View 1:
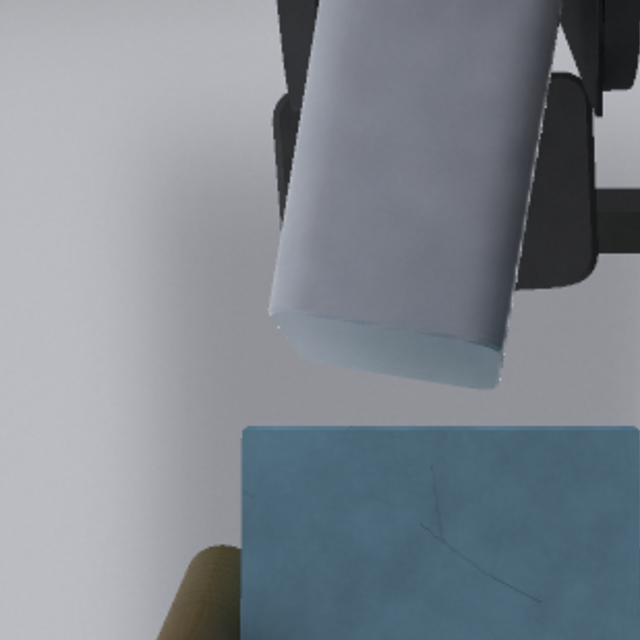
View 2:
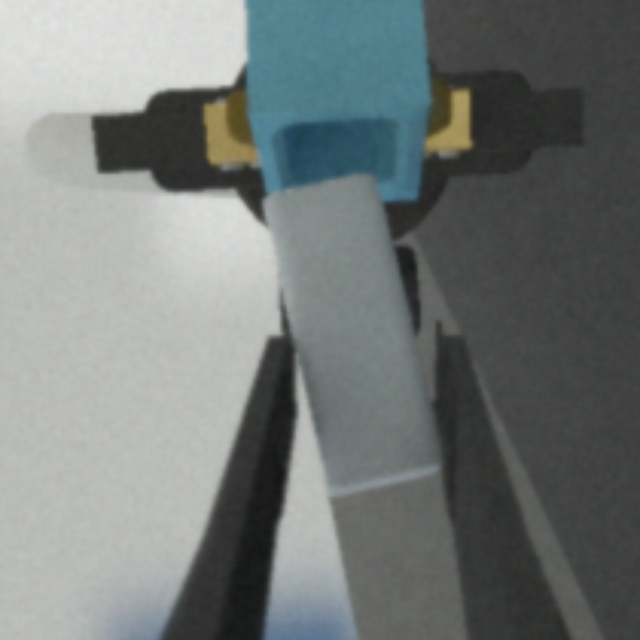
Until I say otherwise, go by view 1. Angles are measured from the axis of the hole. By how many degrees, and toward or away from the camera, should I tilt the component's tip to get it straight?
3.7 degrees, toward the camera.
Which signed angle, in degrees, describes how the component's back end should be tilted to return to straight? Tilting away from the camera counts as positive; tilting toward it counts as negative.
+3.7°
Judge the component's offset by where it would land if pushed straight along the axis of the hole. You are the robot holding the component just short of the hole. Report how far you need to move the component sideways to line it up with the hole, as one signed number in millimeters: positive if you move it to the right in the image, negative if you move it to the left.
+5 mm
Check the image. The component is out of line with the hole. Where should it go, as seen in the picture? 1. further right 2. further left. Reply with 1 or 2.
1
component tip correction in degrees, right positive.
9.4
